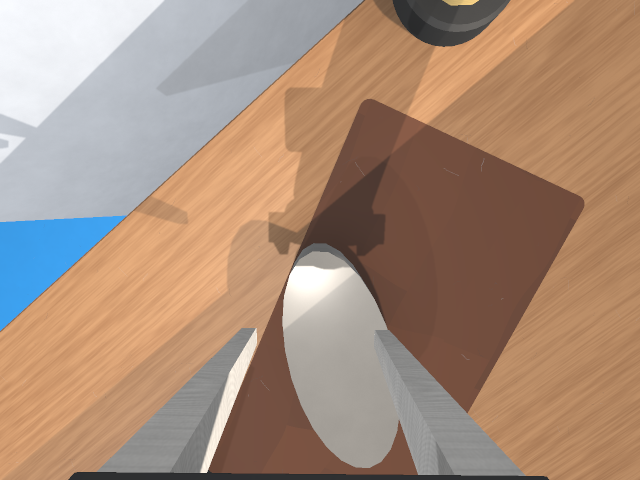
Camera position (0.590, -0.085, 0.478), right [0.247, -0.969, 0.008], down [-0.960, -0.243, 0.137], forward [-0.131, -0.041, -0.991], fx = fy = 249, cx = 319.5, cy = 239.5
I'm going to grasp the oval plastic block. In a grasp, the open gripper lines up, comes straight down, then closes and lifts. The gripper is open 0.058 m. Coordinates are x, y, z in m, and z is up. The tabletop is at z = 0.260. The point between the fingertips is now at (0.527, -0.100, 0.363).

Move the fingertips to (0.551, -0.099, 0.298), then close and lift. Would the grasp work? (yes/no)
no

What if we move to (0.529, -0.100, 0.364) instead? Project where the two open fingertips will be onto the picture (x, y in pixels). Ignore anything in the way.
(256, 333) and (375, 335)

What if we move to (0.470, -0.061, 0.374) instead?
(145, 439) and (268, 440)

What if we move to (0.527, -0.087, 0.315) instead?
(255, 295) and (340, 296)

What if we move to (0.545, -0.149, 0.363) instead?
(362, 324) and (479, 326)
